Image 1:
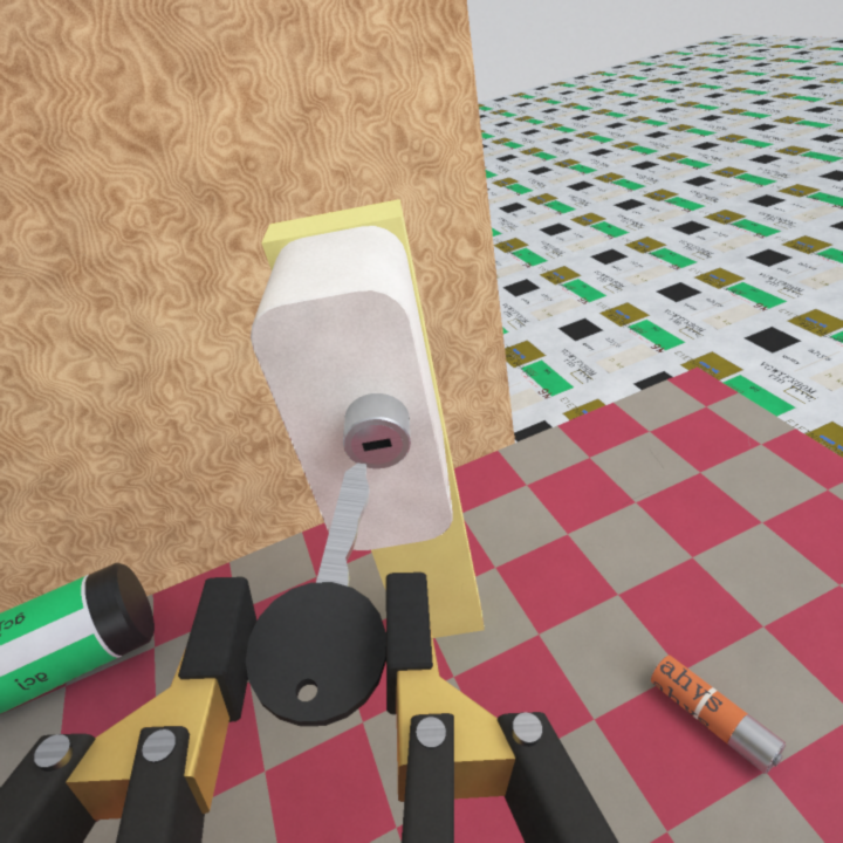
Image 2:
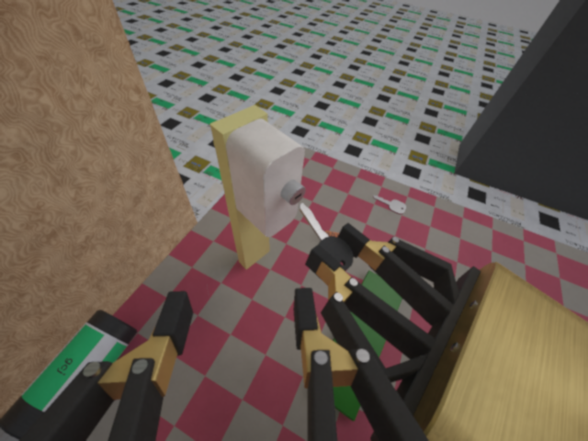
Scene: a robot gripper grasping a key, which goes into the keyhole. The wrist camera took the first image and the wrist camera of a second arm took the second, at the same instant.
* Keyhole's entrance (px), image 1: [377, 444]
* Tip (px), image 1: [362, 466]
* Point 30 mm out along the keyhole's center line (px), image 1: [375, 534]
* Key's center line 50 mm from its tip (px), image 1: [311, 676]
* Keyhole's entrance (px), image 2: [298, 196]
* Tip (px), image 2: [301, 204]
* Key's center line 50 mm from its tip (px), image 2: [339, 260]
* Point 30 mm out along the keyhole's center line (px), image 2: [327, 219]
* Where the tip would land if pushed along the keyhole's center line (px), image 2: [294, 199]
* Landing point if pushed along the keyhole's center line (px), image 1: [363, 448]
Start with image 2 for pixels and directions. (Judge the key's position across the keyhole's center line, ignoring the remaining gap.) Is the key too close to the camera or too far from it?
Too close
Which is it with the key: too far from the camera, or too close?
Too close to the camera, 1.8 mm.
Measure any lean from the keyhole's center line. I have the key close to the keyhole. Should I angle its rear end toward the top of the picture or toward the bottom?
Top
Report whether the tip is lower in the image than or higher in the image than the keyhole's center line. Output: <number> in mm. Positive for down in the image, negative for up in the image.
+3.2
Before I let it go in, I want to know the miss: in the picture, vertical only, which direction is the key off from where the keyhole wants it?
Down
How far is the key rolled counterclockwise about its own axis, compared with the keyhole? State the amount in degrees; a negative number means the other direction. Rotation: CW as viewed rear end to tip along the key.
-12
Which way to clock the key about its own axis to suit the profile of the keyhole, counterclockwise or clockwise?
Counterclockwise
